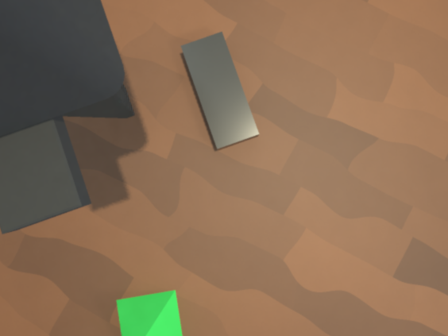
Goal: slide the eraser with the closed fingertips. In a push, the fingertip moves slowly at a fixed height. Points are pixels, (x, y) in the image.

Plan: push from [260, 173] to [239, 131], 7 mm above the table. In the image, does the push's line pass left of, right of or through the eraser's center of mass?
Through it

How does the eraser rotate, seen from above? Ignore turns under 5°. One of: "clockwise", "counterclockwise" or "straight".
straight
